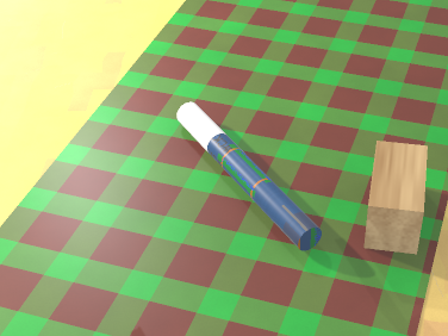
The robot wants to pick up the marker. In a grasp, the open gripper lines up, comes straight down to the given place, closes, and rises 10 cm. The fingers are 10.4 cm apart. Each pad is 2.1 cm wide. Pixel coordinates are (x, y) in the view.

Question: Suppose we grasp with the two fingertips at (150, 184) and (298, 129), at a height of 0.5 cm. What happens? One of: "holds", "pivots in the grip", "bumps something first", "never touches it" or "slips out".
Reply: holds
